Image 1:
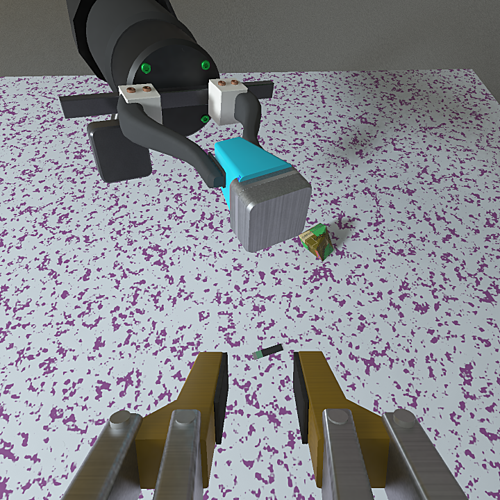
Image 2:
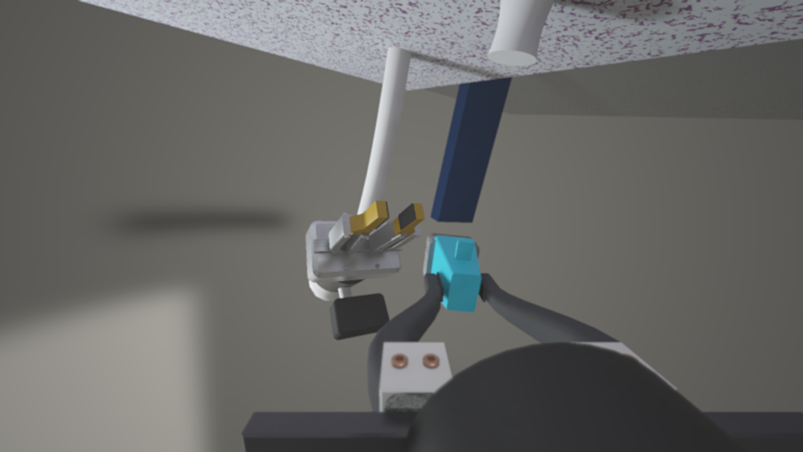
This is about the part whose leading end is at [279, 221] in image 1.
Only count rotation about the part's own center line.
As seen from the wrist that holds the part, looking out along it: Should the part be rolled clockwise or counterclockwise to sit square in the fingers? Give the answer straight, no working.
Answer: Counterclockwise
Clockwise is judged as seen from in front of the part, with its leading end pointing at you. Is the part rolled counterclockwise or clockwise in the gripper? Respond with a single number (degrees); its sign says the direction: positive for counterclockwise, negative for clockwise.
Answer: 5.8
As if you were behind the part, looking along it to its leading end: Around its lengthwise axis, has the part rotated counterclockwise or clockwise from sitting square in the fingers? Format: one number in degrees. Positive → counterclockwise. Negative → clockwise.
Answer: -5.8
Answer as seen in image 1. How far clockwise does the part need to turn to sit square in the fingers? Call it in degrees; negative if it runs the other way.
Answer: 5.8
